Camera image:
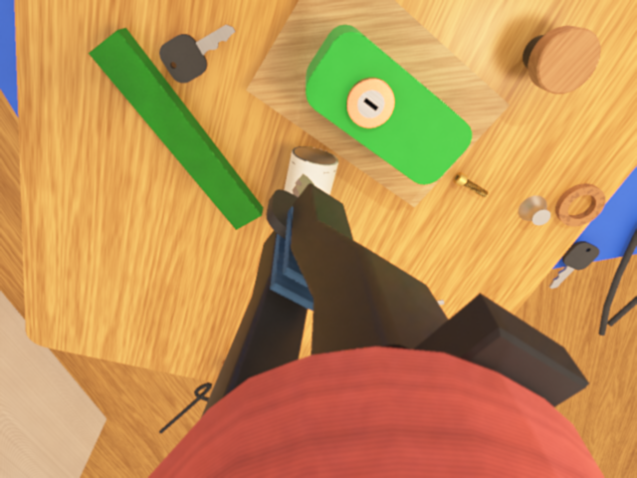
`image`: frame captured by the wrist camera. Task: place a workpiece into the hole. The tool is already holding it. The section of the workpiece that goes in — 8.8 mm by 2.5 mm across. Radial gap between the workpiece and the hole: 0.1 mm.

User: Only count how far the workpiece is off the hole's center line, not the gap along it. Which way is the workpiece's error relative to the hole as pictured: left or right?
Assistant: Left
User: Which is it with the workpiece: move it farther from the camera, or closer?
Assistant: Move it closer to the camera, 1.9 mm.
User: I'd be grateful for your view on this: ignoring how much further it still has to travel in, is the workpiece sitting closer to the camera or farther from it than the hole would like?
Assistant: farther
